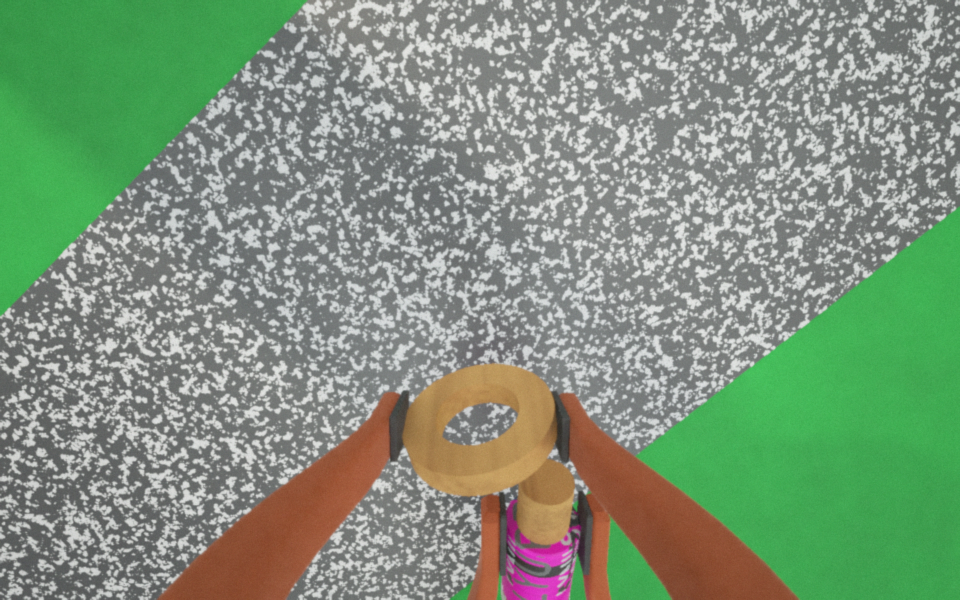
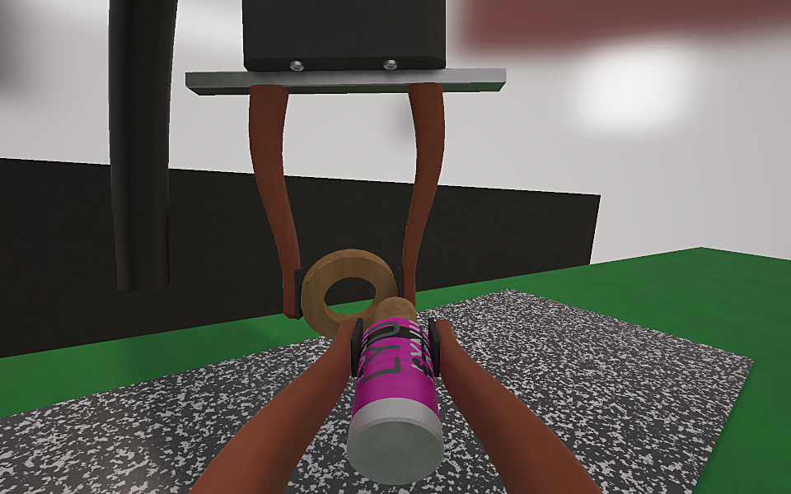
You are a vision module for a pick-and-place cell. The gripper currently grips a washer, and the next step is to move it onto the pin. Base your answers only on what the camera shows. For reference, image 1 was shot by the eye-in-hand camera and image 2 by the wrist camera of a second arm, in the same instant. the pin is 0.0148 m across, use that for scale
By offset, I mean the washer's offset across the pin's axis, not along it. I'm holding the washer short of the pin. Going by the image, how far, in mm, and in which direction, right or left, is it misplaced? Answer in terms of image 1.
17 mm, left
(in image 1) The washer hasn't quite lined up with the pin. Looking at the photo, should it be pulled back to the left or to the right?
It should be pulled back to the right.
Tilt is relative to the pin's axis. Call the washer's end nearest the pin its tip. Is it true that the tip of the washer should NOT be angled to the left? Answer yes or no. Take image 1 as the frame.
no
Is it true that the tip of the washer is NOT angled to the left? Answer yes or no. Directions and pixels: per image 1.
yes
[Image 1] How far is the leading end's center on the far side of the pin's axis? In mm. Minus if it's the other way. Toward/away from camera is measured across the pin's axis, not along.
+1
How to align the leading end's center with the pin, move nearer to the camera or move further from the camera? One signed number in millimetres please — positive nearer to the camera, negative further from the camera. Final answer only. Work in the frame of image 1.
+1
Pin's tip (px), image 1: [546, 480]
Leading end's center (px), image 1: [482, 431]
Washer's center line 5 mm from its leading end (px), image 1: [478, 417]
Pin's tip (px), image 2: [395, 314]
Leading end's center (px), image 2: [351, 301]
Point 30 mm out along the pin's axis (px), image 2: [395, 274]
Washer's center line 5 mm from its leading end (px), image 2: [350, 294]
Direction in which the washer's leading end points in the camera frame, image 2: [0.21, 0.39, -0.90]
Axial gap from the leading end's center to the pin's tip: 14 mm
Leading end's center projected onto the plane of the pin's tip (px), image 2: [347, 323]
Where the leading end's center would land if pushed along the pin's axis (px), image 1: [482, 470]
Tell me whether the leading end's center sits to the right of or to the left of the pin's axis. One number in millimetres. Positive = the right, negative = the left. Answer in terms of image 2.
-17
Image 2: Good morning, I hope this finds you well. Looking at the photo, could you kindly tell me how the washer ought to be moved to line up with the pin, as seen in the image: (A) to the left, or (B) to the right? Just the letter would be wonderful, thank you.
B
